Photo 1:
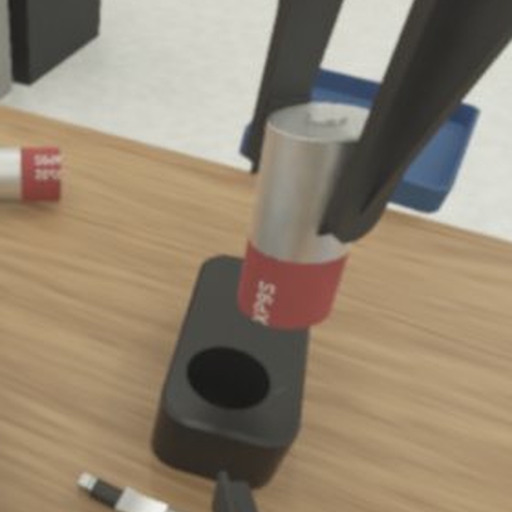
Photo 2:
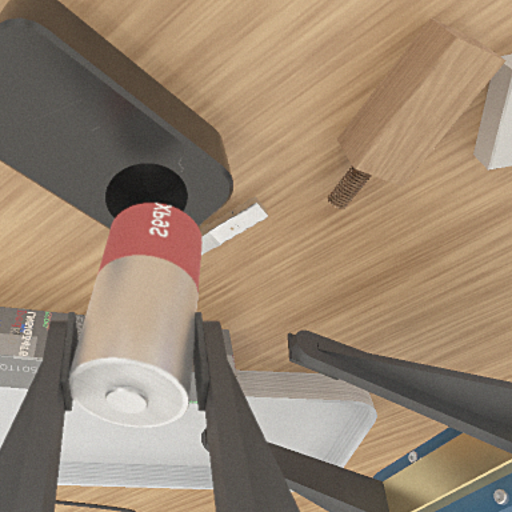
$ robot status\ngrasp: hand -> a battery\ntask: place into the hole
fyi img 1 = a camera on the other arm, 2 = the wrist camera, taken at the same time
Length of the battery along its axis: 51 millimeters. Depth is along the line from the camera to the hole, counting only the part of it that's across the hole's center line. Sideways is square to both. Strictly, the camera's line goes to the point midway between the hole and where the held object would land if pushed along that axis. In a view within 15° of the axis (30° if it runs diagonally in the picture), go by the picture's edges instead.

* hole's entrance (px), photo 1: x=228, y=376
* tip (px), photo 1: x=283, y=302
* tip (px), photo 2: x=155, y=238
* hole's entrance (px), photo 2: x=146, y=198
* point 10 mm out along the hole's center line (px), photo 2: x=147, y=216
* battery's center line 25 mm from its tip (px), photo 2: x=143, y=306
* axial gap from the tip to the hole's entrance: 31.3 mm
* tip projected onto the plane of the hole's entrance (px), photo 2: x=152, y=176
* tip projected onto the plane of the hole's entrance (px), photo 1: x=253, y=374

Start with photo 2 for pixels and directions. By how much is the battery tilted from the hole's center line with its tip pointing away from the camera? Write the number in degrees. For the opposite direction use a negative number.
-1

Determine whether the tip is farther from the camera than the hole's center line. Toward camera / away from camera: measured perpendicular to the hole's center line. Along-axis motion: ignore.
no

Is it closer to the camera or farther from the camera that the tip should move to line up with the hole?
farther

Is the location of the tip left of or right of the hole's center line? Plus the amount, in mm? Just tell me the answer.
2.4 mm right

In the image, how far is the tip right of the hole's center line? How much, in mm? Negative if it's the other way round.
2.4

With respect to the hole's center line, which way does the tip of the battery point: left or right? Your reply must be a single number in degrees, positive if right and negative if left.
9
